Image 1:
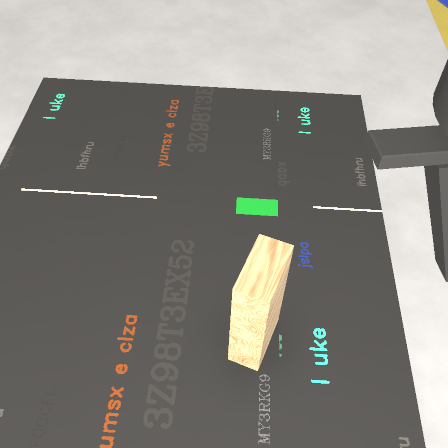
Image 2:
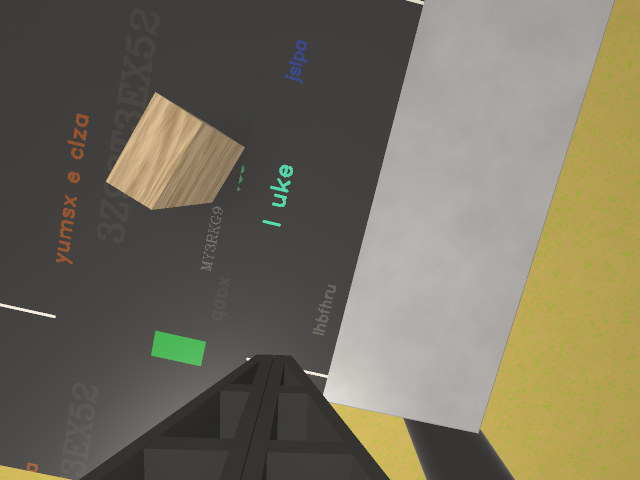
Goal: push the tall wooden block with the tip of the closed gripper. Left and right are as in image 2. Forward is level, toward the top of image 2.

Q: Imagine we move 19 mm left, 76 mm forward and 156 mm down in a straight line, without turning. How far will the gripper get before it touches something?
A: About 153 mm
